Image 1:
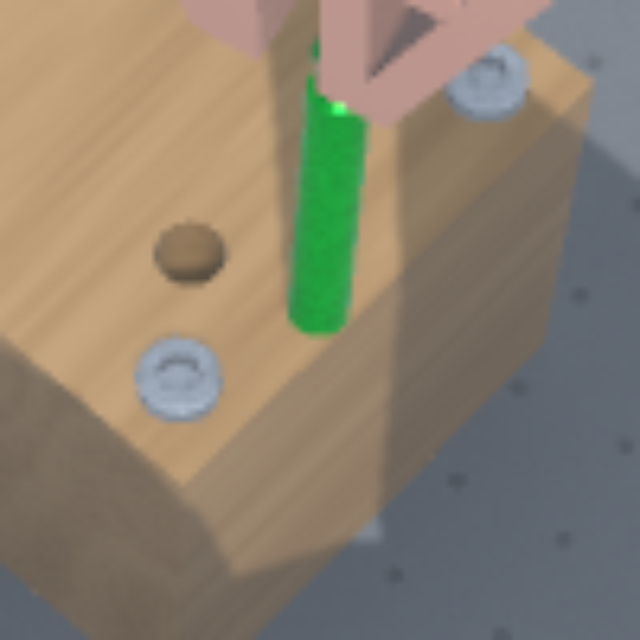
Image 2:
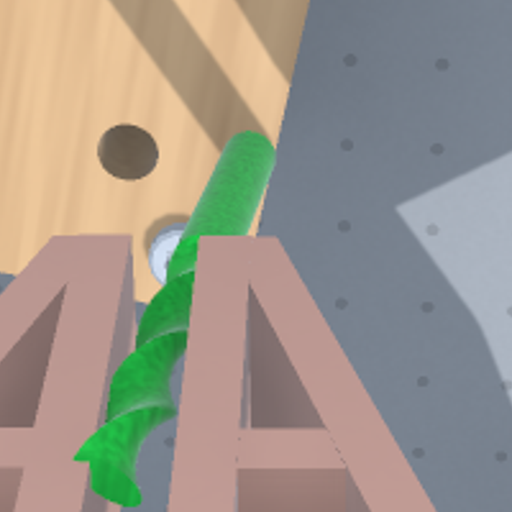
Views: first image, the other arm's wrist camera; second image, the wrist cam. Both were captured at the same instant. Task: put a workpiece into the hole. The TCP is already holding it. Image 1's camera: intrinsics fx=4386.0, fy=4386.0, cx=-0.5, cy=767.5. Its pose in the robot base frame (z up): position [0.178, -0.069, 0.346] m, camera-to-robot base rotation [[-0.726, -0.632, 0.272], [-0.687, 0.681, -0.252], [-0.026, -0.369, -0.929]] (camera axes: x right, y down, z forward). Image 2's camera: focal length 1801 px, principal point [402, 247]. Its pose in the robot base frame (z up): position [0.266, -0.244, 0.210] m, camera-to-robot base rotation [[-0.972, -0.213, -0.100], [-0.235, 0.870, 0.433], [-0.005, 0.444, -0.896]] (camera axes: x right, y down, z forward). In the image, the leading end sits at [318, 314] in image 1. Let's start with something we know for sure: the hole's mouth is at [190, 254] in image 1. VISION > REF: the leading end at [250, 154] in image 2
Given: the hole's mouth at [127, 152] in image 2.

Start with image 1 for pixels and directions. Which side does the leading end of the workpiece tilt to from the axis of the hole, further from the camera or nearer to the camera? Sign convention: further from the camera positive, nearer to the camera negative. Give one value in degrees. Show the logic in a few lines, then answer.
Leading end at [318, 314]
20 mm back along its center line: [334, 142]
If it were straight, that would be at [330, 173]
The difference has a component of 31.6 px further from the camera
At about 13.34 px/mm, that's 31.6 / 13.34 = 2.4 mm
Its rear end leans asin(2.4 / 20) = 7° that way, so its leading end points nearer to the camera
=> -7
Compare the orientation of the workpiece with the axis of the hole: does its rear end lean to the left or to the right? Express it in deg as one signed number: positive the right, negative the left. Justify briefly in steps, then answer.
Leading end at [318, 314]
20 mm back along its center line: [334, 142]
If it were straight, that would be at [330, 173]
The difference has a component of 2.2 px to the right
At about 15.23 px/mm, that's 2.2 / 15.23 = 0.1 mm
Its rear end leans asin(0.1 / 20) = 0° that way
=> 0
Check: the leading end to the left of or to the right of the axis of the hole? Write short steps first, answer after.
Leading end at [318, 314], hole at [190, 254]
Gap along the axis ≈ 0.4 mm
Pushed straight in, it lands at [318, 317]
Its miss has a component of 131.2 px to the right
Scale that way ≈ 14.25 px/mm
Offset = 131.2 / 14.25 = 9.2 mm
=> Right
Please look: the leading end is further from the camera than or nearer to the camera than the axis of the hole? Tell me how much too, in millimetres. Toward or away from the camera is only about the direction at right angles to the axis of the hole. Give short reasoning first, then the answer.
Image 1: leading end at [318, 314], hole at [190, 254]
Image 2: leading end at [250, 154], hole at [127, 152]
Let g be the gap along the axis, d the offset away from image 1's camera, and s the offset to the right in image 1
s ≈ 9.2 mm
In image 1 it looks -4.0 mm out along the axis: 0.48 g + 0.88 d - 0.03 s = -4.0
In image 2 it looks -3.2 mm out along the axis: 0.42 g - 0.62 d - 0.67 s = -3.2
Solving: g = 0.4 mm, d = -4.5 mm
=> 4.5 mm nearer
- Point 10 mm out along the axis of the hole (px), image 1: [192, 184]
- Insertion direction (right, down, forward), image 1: [0.03, 0.37, 0.93]
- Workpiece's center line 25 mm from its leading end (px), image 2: [204, 259]
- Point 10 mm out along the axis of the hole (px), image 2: [109, 203]
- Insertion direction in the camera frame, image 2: [0.00, -0.44, 0.90]
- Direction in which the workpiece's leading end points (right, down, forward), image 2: [0.05, -0.34, 0.94]
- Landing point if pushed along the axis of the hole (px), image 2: [250, 153]
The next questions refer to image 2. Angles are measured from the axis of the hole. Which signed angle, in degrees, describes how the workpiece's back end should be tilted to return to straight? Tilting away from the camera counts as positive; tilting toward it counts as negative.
+5°
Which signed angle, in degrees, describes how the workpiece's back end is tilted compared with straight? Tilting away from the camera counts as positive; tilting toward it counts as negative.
-5°
